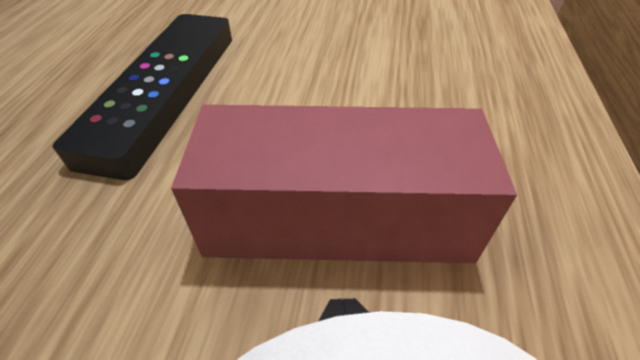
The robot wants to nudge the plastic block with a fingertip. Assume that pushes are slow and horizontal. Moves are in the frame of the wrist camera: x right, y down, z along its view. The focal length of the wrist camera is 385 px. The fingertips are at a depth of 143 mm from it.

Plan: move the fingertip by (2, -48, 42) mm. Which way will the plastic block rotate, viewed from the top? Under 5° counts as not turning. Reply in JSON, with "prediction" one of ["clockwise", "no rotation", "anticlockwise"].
{"prediction": "no rotation"}

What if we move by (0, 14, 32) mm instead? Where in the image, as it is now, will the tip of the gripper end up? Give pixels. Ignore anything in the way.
(339, 313)

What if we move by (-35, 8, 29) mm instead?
(261, 300)

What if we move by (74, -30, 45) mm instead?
(488, 213)
